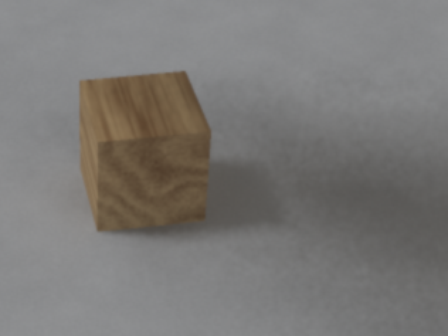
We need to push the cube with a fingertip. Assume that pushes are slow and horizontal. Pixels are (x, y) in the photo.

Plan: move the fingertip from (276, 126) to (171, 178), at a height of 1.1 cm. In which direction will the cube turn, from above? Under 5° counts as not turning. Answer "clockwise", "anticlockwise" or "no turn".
clockwise

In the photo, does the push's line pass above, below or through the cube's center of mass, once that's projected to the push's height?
Below it
